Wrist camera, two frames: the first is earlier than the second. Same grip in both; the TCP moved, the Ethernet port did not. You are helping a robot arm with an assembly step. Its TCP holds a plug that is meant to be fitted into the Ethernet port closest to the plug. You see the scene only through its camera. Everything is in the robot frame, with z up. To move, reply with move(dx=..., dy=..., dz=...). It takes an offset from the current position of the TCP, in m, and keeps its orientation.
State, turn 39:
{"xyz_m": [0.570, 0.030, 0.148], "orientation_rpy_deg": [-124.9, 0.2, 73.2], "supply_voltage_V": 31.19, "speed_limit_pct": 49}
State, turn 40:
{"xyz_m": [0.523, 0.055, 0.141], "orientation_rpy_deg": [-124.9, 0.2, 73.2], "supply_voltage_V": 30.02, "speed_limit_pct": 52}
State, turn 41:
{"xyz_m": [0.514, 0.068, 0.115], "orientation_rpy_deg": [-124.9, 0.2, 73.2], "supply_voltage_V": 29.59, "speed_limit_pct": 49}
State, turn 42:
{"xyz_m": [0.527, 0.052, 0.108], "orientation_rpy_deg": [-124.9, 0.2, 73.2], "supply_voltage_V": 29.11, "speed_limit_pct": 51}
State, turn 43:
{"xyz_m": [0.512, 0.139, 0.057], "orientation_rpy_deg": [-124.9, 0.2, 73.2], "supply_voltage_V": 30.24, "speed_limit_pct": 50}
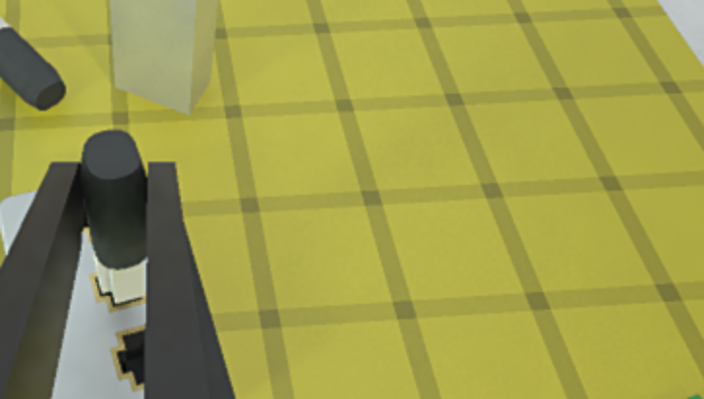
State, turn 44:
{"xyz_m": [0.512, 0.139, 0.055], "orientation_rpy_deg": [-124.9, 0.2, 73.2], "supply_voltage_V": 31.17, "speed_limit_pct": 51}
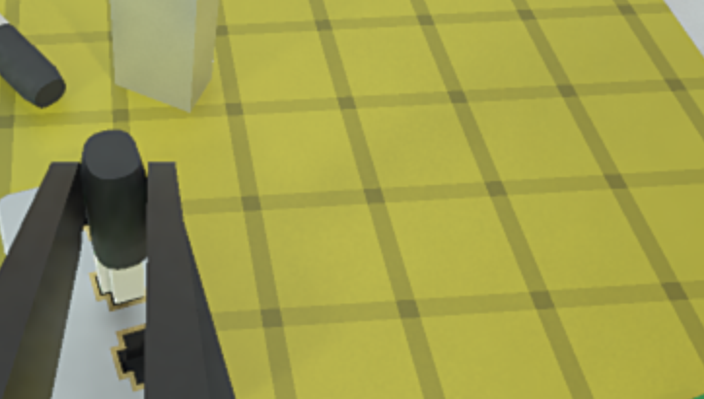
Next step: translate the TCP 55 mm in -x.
move(dx=-0.055, dy=0.000, dz=0.000)
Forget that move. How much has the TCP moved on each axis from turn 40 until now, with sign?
[-0.011, 0.084, -0.086]
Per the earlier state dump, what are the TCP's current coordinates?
[0.512, 0.139, 0.055]
